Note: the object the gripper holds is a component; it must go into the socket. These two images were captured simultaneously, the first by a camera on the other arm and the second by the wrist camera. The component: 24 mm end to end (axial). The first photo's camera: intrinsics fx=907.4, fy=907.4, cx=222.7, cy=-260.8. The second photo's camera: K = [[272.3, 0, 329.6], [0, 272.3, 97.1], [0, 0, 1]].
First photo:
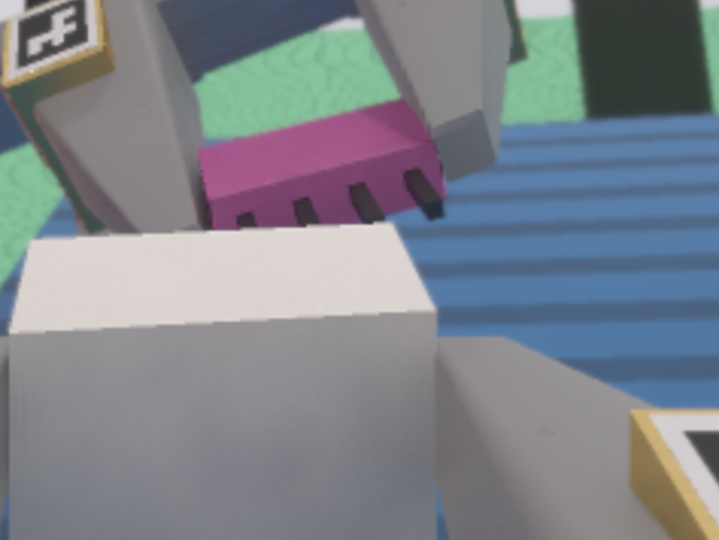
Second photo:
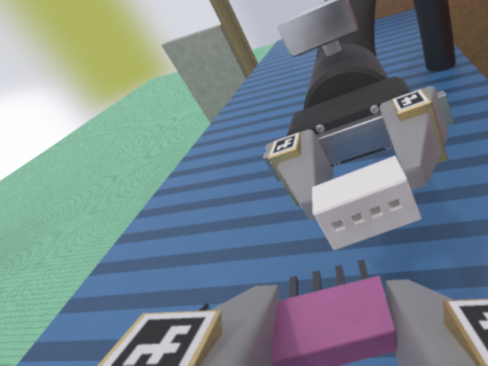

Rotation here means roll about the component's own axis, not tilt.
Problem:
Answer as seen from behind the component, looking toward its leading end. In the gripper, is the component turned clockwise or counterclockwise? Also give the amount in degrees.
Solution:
Counterclockwise, 10°
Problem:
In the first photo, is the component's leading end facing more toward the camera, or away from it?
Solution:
Toward
